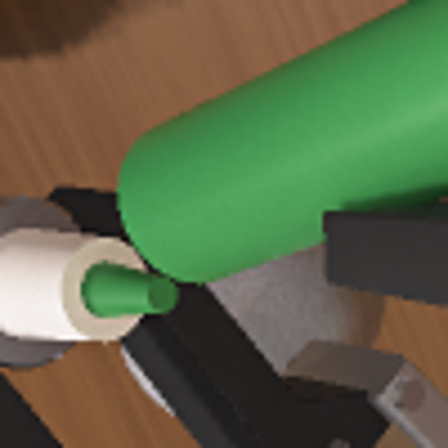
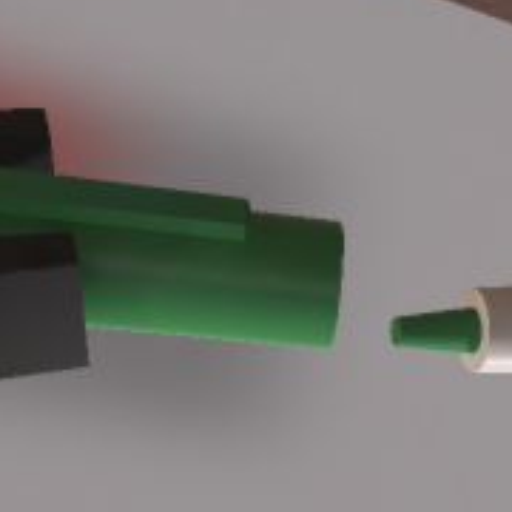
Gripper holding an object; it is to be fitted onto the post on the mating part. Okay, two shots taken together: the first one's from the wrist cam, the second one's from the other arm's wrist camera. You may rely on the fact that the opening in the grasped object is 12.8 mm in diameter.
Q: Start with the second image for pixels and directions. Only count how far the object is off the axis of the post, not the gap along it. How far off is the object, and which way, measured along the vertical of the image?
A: 6 mm toward the top
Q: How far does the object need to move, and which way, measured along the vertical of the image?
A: 6 mm toward the bottom
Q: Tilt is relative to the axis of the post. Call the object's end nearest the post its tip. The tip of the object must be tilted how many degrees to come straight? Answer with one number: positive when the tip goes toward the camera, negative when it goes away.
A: -12°
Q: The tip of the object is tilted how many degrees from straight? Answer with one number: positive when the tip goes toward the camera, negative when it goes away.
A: +12°
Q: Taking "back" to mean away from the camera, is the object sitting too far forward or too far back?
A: too far back
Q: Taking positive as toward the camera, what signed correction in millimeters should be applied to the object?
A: +7 mm
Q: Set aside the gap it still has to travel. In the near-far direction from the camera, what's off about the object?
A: It's too far from the camera.
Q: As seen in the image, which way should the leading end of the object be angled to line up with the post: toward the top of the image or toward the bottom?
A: top
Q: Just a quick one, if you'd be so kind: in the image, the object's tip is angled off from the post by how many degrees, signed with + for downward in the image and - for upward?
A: +6°
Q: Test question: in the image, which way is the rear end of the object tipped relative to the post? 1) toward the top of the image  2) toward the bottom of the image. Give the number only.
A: 1
